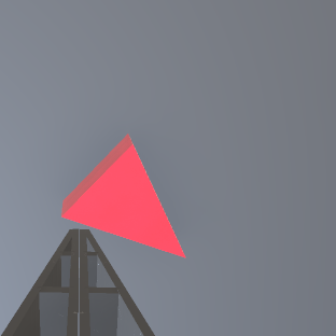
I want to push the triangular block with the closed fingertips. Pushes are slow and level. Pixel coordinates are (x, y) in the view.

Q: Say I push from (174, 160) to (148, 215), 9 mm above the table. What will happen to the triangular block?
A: It slides, and turns clockwise by about 30° (seen from above).
